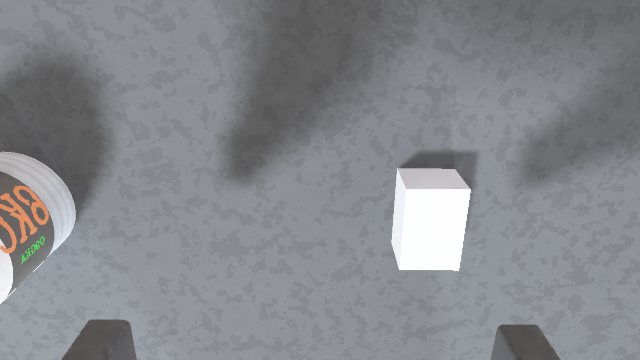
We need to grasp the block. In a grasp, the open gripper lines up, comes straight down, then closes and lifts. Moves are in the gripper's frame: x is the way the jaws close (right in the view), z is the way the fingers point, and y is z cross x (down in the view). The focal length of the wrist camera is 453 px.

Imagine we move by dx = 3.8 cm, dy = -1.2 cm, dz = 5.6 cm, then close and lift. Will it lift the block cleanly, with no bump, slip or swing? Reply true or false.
true

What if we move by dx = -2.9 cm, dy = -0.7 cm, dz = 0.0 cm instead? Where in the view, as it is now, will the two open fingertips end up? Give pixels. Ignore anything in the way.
(8, 324) and (375, 329)
